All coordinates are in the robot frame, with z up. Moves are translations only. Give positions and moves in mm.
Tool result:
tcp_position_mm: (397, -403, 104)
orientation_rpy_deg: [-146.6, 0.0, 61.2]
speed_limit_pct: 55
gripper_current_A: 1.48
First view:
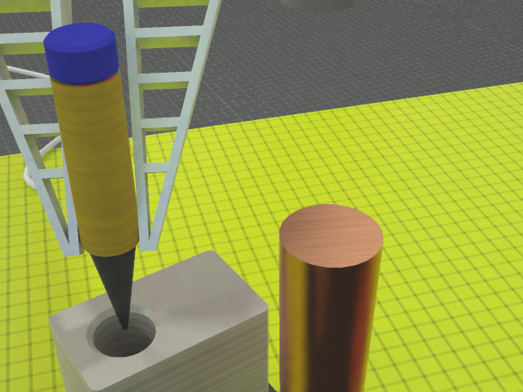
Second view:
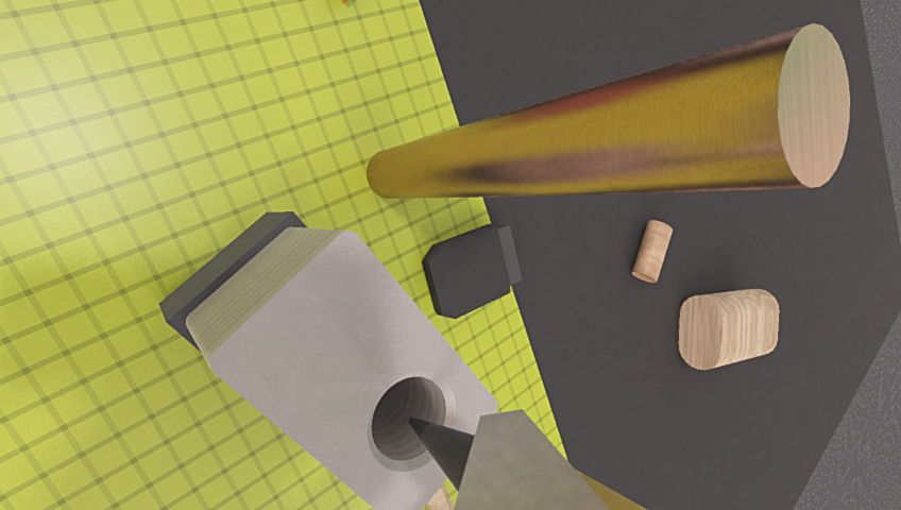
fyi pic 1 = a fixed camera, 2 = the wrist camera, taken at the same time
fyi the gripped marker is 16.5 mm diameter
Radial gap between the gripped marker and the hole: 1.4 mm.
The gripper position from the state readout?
(397, -403, 104)
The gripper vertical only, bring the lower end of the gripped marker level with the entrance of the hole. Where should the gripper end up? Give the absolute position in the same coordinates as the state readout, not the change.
(397, -403, 104)
